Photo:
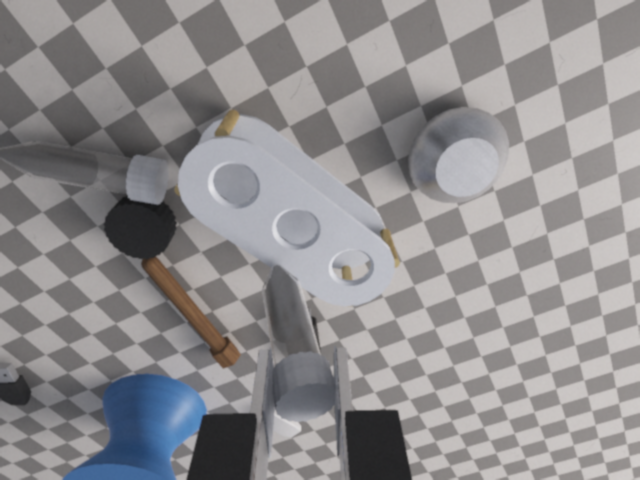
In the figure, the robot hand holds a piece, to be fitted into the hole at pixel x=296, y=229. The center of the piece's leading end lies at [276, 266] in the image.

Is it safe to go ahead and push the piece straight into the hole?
Not yet. Swing the piece's back end 12° left and 3° to the near side, pivoting on its tip. Shift the piece 6.7 mm right and 18.6 mm to the near side. Then slide it straight in.
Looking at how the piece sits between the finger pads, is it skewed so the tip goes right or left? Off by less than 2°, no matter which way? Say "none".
Left
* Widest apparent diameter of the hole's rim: 42 px
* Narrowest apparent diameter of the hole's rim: 36 px
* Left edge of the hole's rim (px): [275, 227]
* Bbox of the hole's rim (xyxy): [275, 211, 317, 247]
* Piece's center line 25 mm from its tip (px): [286, 309]
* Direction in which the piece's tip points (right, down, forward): [-0.22, -0.58, 0.79]
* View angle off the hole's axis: 30°
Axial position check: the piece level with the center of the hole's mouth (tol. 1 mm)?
Yes
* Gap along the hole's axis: 0.6 mm
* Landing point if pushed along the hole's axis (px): [276, 266]
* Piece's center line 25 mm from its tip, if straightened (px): [271, 306]
